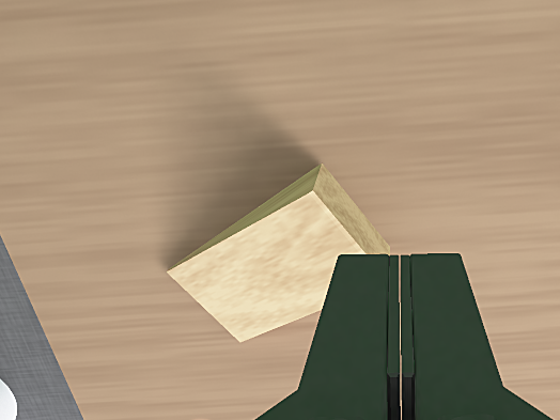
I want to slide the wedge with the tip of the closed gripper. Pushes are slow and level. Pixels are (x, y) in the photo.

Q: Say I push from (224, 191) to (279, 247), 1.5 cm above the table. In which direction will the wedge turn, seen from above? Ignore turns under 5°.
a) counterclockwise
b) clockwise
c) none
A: c
